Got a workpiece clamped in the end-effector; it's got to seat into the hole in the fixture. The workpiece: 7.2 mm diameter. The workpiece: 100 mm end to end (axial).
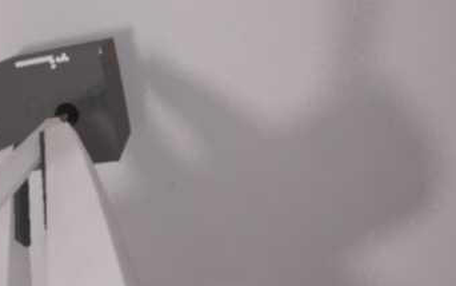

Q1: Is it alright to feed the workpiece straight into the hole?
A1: Yes. It's lined up and straight, so guide it straight in.
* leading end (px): (66, 115)
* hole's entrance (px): (66, 114)
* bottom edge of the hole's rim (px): (66, 127)
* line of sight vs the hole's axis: 19°
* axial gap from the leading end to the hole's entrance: 0.2 mm
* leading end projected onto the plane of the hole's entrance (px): (66, 115)
